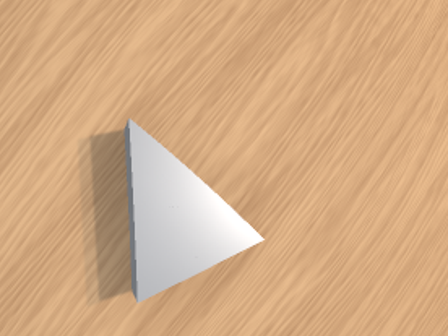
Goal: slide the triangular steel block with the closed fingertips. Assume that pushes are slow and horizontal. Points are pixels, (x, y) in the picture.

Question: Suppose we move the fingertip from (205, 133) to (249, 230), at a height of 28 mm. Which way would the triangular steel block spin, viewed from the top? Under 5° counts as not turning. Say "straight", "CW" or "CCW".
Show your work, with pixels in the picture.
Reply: In the picture, it goes mostly down.
The center of mass is at (173, 219). Projected to the push's height, it's at (178, 220).
The push's line passes right of the center of mass.
Pushing down, right of the center of mass, turns it clockwise.
Answer: CW
